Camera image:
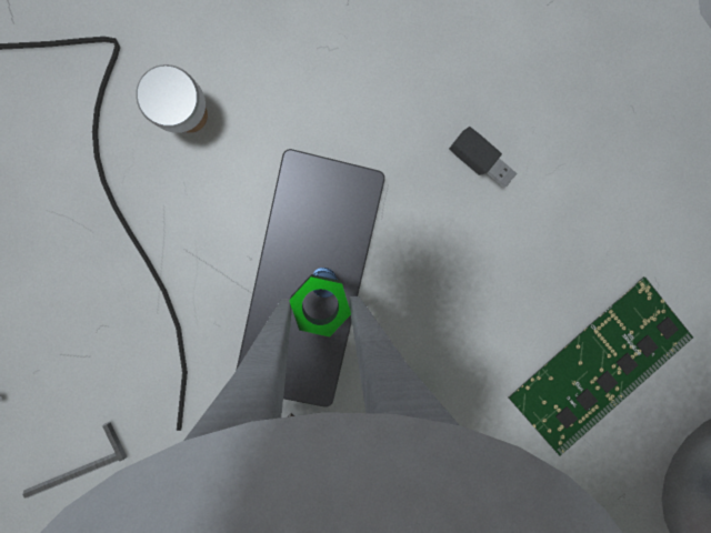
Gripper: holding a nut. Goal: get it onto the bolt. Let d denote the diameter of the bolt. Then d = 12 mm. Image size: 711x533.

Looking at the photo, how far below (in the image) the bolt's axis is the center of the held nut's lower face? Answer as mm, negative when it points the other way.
+2

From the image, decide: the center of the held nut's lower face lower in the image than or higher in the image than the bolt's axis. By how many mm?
lower, 2 mm

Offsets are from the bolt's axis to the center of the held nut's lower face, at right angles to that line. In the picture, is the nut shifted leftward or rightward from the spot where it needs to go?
It's shifted leftward.
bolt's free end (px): [324, 284]
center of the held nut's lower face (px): [320, 302]
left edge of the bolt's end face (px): [311, 284]
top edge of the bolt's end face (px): [324, 271]
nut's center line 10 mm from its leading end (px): [320, 307]

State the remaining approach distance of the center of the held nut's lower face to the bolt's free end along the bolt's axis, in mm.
Unclear from nearly end-on: roughly 20 to 42 mm. A look from the side would help.
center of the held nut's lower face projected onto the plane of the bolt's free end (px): [320, 289]
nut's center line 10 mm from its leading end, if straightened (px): [320, 307]
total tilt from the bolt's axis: 0.0°
